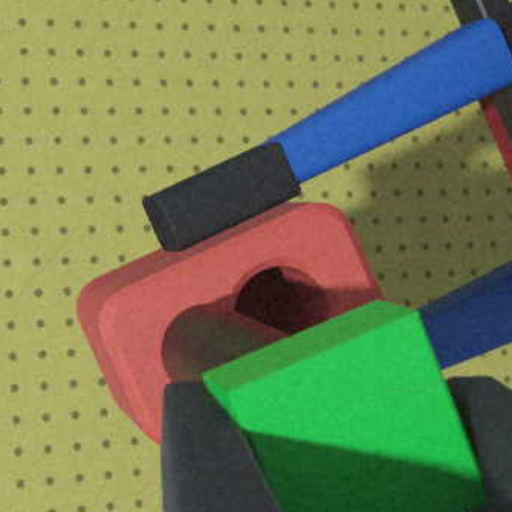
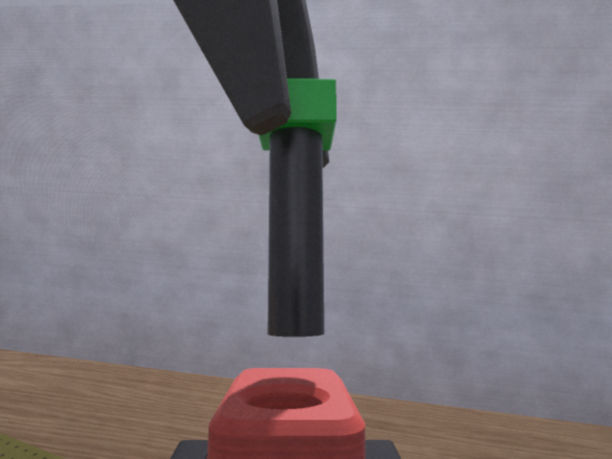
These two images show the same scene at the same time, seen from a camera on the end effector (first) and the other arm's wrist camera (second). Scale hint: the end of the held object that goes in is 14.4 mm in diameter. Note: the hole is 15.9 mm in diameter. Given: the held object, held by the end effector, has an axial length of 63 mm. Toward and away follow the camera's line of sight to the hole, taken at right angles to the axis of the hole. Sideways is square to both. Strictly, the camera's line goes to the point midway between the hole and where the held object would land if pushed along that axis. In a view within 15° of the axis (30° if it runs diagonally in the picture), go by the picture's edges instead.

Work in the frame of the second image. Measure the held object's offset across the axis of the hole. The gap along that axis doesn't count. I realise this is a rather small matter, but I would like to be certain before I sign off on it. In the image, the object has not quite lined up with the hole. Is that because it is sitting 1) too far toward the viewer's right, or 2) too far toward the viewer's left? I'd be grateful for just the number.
1

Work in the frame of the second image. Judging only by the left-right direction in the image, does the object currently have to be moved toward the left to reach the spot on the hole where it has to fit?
Yes

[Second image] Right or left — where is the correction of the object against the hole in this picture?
Left

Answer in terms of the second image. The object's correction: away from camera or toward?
Toward the camera.

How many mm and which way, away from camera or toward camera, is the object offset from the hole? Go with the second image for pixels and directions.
15 mm away from the camera.
